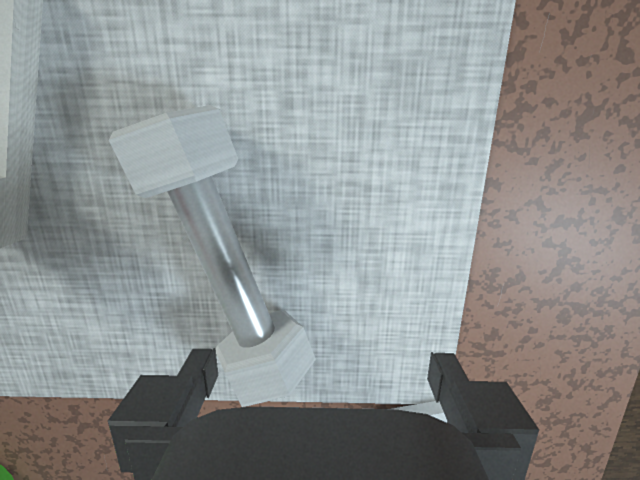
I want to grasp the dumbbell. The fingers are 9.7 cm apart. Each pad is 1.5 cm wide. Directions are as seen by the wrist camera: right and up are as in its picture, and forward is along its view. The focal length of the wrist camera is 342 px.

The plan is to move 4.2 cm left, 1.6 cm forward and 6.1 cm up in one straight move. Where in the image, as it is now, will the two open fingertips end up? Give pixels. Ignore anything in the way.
[144, 229] and [336, 231]

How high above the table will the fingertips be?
4.2 cm

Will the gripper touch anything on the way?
No

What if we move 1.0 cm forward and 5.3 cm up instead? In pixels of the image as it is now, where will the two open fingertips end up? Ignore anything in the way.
[223, 246] and [422, 249]

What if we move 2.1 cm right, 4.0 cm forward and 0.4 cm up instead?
[274, 329] and [443, 332]

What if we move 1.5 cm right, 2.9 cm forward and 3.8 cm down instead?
[260, 411] and [439, 415]
